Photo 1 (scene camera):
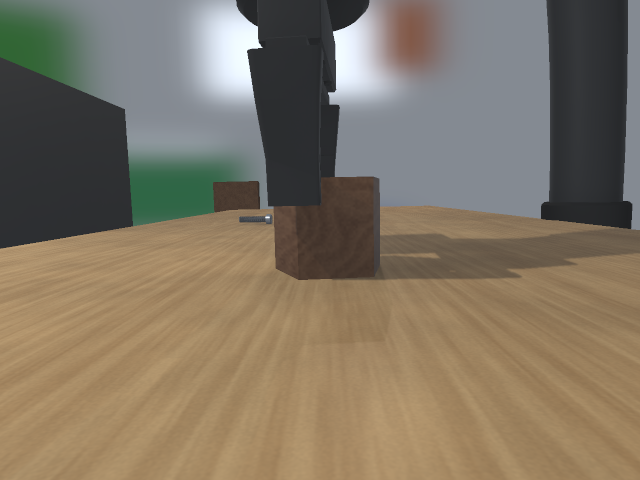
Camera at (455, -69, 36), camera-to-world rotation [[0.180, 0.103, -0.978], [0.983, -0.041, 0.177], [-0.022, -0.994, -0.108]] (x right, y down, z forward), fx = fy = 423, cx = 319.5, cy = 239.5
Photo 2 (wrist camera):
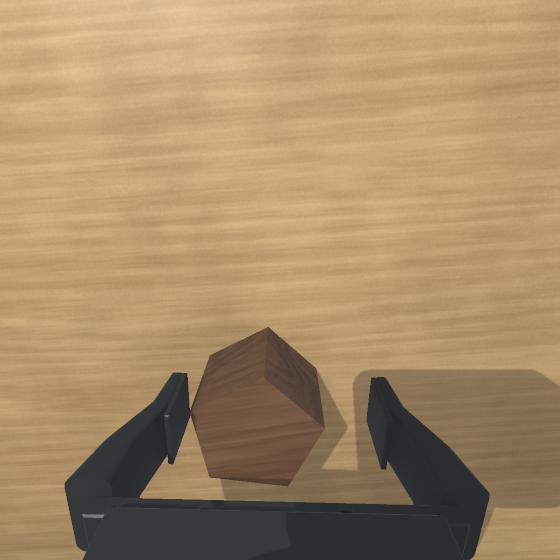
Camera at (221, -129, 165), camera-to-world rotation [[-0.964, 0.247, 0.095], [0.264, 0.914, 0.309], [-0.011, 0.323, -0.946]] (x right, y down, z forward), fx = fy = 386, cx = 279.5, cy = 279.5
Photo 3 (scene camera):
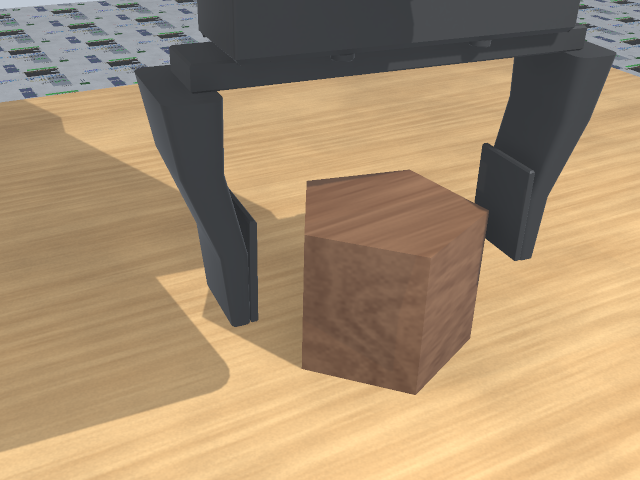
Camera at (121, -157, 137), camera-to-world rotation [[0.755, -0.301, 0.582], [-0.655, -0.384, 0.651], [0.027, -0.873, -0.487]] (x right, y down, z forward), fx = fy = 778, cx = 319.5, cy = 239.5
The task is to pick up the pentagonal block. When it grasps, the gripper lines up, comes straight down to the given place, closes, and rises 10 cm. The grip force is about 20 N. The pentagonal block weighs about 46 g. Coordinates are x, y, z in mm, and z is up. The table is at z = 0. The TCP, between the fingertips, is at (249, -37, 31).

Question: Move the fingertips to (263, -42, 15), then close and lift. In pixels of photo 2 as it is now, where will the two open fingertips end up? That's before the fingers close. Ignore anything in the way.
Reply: (162, 369) and (325, 373)

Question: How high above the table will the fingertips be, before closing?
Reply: 15 mm

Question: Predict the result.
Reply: It's held firmly, and lifts cleanly.

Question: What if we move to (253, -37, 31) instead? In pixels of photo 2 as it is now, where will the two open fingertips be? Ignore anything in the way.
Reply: (179, 396) and (358, 401)

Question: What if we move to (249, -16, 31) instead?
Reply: (205, 435) and (377, 439)
